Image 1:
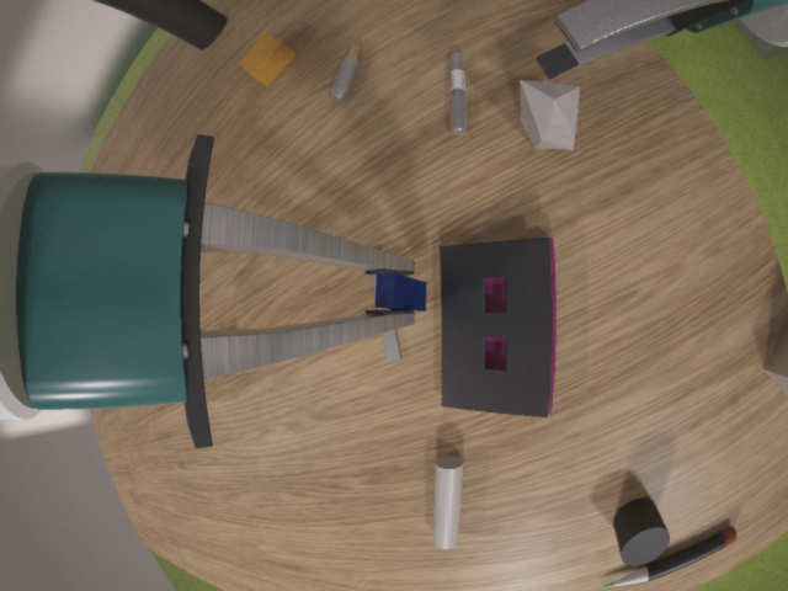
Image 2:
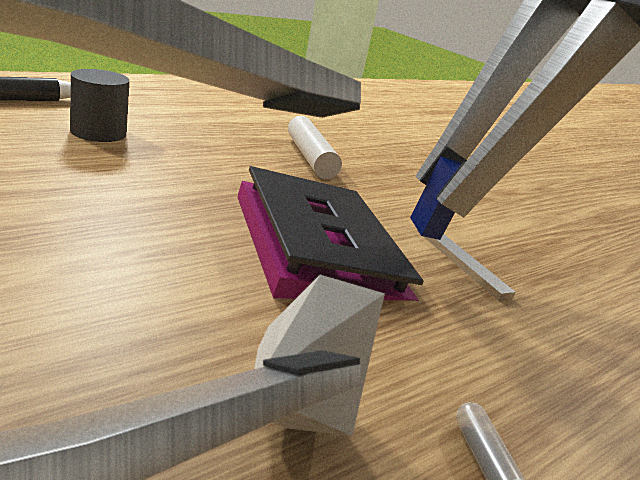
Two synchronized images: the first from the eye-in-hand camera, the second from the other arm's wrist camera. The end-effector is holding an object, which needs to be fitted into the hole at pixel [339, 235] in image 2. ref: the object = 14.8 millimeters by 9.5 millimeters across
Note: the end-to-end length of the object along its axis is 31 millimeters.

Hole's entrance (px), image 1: (494, 294)
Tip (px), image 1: (418, 296)
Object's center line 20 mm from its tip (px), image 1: (397, 292)
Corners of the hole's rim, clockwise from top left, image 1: (483, 278), (504, 278), (505, 311), (484, 311)
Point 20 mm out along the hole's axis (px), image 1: (483, 294)
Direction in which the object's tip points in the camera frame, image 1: [0.53, 0.09, 0.84]
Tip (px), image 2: (424, 228)
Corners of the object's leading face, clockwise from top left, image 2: (409, 217), (428, 221), (440, 240), (421, 235)
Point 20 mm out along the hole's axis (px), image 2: (356, 193)
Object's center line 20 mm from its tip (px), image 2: (445, 189)
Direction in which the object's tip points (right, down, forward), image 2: [-0.35, 0.81, 0.46]
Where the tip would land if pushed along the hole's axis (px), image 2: (414, 250)
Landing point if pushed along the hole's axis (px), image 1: (427, 296)

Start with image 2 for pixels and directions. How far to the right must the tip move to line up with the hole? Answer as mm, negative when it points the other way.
-32.2

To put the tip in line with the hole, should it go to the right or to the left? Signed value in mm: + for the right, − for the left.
-32.2

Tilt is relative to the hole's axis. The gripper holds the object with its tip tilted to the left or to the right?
The tip is tilted to the left.

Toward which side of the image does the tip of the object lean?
Left

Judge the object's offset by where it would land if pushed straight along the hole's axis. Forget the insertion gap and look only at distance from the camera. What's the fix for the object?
Move it toward the camera.

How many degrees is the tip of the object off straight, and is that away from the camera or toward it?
5°, away from the camera

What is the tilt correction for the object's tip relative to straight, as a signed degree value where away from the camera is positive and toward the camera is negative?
-5°

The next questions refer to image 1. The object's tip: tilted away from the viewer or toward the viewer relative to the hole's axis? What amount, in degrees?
0°
